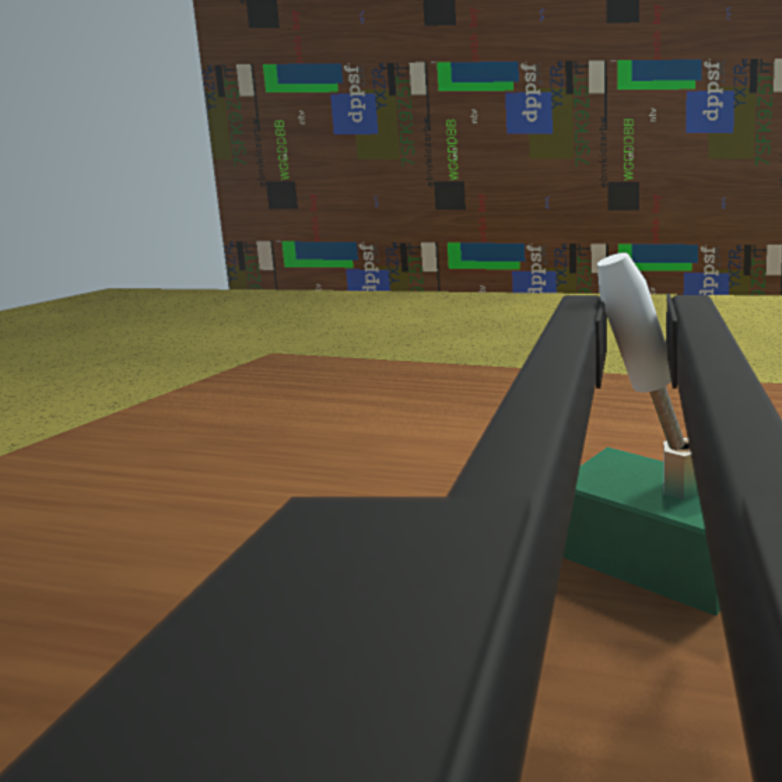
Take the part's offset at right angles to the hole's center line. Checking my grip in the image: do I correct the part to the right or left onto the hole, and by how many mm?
Right, 1.3 mm

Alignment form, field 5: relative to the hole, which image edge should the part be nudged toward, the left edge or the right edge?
Right edge

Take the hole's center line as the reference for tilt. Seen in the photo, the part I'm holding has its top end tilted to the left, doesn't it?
Yes

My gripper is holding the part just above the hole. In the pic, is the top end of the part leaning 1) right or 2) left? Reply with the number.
2

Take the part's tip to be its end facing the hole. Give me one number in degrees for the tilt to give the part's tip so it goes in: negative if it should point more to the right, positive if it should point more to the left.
+18°

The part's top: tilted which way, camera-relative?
Toward the camera.

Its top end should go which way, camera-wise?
Away from the camera.

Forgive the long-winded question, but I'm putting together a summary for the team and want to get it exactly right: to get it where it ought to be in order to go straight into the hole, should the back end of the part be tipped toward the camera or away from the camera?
Away

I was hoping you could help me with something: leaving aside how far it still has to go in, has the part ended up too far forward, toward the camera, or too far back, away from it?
forward
